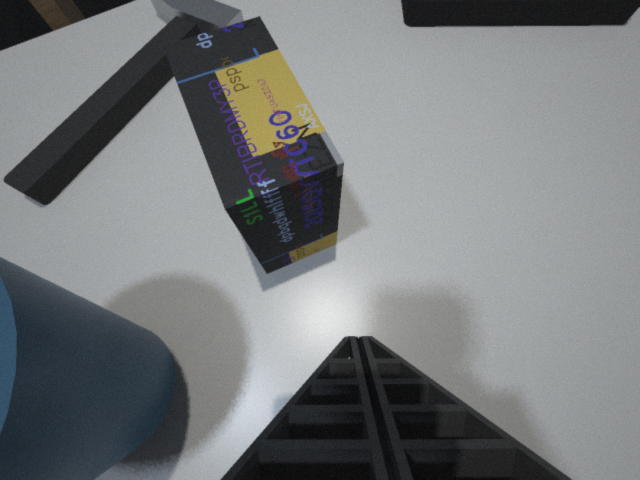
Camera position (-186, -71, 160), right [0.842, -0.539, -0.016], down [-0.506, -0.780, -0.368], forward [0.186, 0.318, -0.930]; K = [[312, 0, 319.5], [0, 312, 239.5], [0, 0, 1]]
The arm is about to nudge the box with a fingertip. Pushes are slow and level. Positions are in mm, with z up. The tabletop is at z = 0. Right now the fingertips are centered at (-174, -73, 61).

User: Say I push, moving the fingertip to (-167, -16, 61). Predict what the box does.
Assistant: It slides along with almost no turn.

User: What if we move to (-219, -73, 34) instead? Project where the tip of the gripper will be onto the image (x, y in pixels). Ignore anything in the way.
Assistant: (248, 420)

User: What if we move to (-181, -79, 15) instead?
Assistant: (344, 374)

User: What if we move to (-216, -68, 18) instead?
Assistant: (258, 398)
